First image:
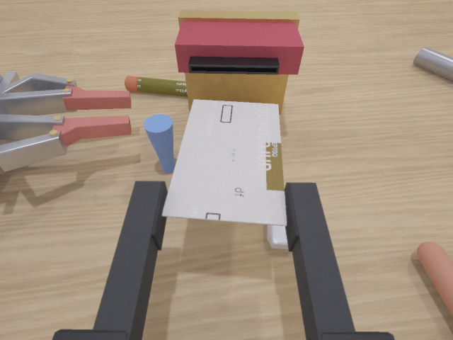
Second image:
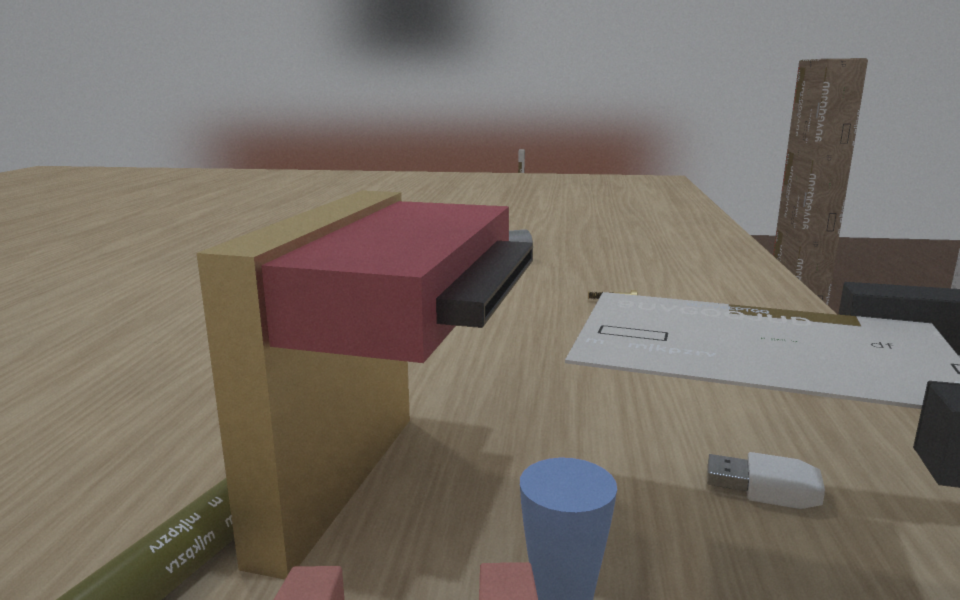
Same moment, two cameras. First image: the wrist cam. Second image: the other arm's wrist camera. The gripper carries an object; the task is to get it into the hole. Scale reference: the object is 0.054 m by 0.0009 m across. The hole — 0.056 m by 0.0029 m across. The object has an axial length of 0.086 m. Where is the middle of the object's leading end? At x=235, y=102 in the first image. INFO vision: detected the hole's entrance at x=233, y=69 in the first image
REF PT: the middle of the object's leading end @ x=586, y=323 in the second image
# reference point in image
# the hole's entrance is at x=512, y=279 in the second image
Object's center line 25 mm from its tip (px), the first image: x=233, y=127
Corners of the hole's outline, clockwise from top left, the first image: x=190, y=67, x=276, y=68, x=276, y=72, x=191, y=71
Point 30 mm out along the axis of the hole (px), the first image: x=233, y=96
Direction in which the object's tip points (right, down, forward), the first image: [0.08, -0.76, 0.65]
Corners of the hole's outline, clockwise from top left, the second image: x=532, y=249, x=532, y=258, x=485, y=319, x=485, y=307
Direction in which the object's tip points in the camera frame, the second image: [-0.95, -0.10, 0.30]
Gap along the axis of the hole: 20 mm
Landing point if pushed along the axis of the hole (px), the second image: x=512, y=316
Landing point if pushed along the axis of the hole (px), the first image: x=235, y=84

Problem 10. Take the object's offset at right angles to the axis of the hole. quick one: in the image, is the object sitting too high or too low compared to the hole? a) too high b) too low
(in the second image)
b

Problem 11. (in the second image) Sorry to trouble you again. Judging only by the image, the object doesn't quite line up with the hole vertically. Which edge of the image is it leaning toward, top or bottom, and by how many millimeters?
Bottom, 10 mm

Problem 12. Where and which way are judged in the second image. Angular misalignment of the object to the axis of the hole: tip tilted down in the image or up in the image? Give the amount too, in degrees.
1° up

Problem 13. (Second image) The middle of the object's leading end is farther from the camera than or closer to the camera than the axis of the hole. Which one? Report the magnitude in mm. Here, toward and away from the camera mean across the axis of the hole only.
5 mm farther

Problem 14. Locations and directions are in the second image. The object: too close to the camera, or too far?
Too far

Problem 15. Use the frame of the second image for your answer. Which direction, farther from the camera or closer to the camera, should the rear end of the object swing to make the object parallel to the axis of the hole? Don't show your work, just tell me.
Farther

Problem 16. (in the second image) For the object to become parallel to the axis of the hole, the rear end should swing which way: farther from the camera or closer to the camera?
Farther

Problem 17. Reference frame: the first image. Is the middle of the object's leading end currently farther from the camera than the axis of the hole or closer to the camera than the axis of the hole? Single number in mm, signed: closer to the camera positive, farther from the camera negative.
-11

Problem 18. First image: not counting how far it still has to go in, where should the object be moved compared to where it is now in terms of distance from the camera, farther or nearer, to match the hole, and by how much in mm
nearer, 11 mm
